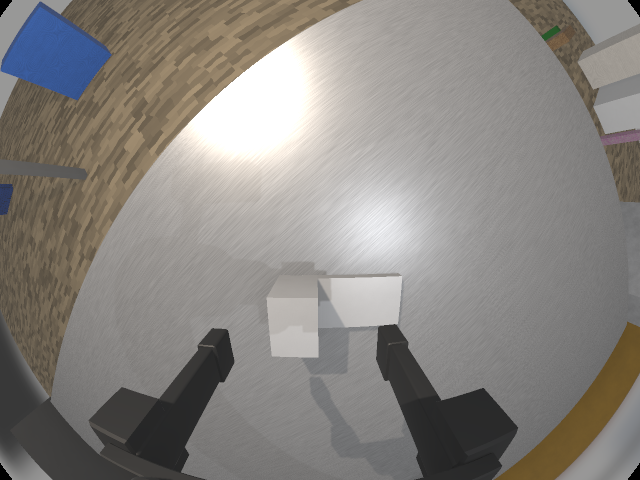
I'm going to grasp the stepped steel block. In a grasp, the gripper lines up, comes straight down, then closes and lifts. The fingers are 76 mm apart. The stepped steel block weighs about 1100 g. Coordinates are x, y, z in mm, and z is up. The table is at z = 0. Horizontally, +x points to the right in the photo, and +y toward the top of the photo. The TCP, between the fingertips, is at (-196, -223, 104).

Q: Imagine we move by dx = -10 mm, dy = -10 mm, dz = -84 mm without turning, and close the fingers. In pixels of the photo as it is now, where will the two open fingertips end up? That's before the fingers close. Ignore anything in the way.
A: (253, 305) and (342, 303)

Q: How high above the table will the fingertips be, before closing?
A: 20 mm

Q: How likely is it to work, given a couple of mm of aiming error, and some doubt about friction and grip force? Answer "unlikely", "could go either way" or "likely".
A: likely
